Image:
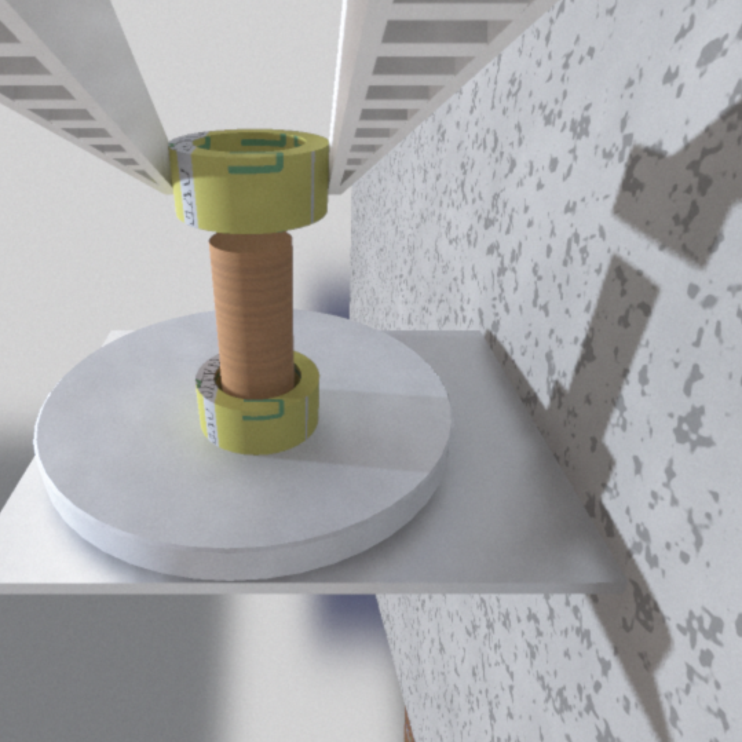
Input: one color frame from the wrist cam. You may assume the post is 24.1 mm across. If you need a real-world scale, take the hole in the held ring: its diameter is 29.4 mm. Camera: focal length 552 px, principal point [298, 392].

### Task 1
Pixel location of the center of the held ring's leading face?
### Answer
[252, 210]

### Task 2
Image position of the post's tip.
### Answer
[250, 238]

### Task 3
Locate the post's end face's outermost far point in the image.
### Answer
[250, 226]

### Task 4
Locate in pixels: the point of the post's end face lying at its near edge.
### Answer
[251, 253]

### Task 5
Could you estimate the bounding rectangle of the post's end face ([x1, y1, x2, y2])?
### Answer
[208, 226, 292, 253]

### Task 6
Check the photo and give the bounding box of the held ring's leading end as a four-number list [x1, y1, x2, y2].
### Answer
[176, 191, 327, 234]

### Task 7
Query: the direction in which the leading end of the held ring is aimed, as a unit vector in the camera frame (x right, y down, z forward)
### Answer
[0.00, 0.83, 0.56]

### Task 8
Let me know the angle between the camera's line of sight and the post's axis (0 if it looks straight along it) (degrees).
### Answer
71.8 degrees

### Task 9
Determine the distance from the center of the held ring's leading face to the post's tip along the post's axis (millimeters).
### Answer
8.6 mm

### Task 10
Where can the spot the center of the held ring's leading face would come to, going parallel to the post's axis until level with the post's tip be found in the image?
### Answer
[254, 241]

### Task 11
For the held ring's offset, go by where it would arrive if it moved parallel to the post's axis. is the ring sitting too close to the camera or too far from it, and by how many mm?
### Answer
too close to the camera, 2.3 mm

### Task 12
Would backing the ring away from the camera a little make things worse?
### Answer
No
